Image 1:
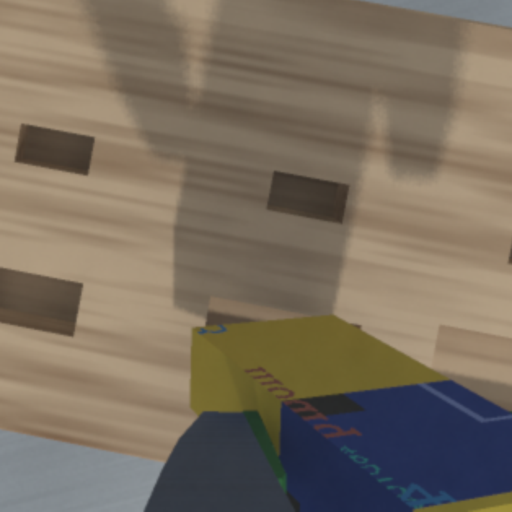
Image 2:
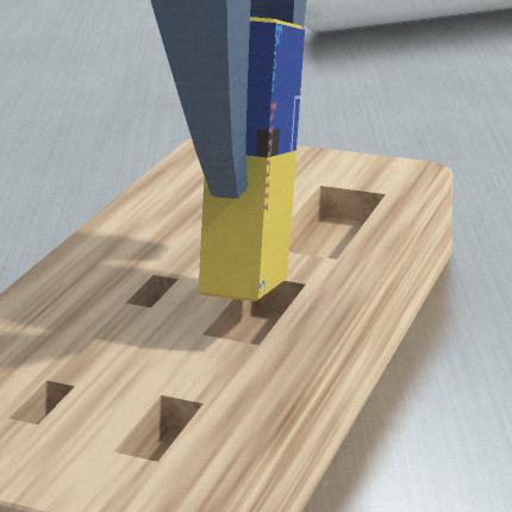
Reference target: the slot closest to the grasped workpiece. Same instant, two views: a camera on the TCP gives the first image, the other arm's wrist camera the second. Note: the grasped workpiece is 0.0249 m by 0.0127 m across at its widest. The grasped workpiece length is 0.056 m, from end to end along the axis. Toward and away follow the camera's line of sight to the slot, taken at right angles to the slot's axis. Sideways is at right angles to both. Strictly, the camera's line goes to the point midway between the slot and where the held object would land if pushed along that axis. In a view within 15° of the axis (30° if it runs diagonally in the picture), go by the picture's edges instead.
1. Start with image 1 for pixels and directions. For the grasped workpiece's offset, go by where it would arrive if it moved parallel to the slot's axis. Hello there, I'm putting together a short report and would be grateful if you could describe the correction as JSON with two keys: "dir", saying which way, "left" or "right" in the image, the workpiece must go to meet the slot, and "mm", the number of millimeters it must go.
{"dir": "right", "mm": 3}

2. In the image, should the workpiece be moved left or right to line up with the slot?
Right

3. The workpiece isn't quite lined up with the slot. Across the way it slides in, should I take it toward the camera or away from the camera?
away

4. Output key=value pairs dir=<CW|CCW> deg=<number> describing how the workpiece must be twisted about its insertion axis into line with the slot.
dir=CW deg=10

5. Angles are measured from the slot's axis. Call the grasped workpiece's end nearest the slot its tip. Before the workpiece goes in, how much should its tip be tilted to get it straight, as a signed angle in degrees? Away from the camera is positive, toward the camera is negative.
+12°

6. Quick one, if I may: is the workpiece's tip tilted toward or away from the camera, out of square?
Toward

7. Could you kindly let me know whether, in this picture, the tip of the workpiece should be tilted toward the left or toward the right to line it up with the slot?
The tip should be tilted toward the right.
